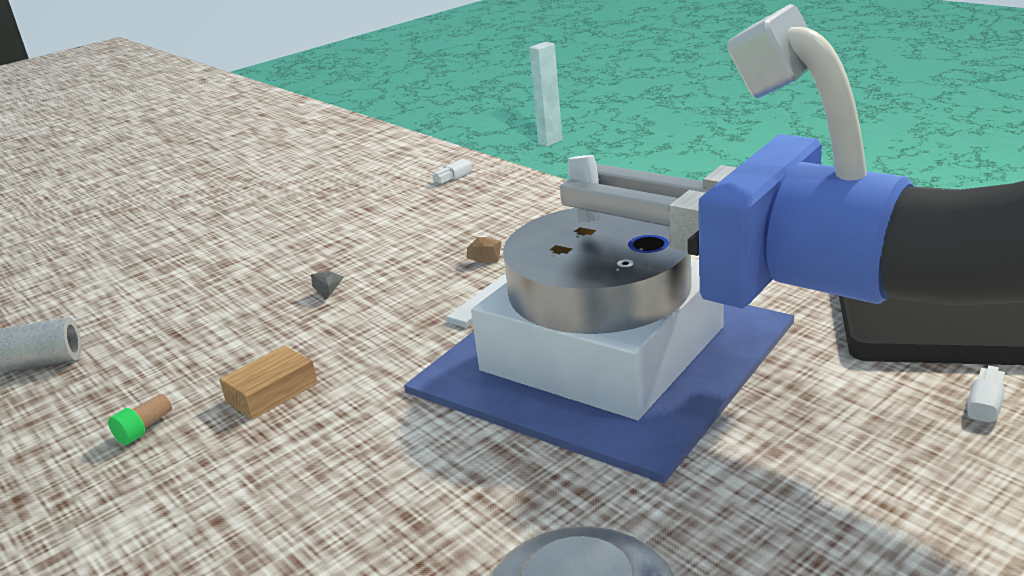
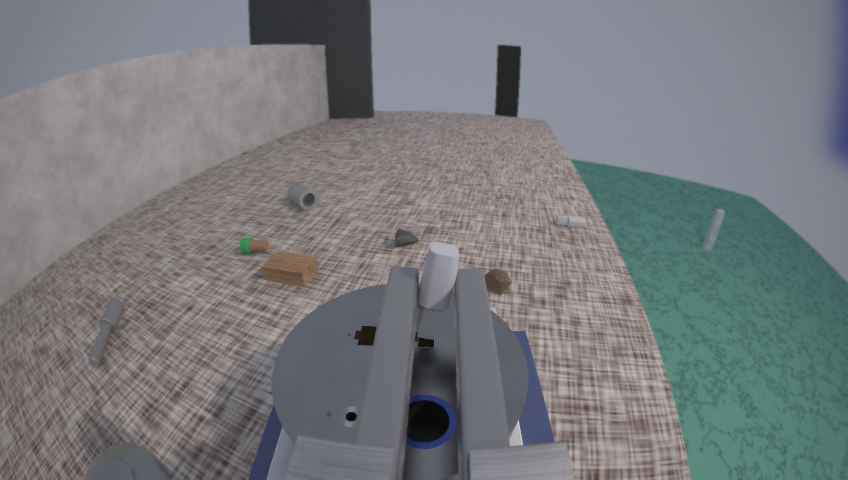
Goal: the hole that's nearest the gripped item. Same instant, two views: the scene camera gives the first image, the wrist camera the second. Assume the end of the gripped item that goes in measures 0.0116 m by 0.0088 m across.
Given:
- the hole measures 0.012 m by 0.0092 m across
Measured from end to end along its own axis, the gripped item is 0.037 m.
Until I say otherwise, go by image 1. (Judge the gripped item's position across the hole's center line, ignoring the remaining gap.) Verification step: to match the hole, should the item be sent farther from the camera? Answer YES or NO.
YES
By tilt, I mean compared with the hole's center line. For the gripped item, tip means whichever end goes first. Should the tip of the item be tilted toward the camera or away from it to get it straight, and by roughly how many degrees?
Away from the camera, 15°
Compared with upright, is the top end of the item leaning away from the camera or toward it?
away
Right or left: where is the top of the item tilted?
left
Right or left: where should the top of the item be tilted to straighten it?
right
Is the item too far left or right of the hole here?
right
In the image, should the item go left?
Yes
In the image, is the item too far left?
No
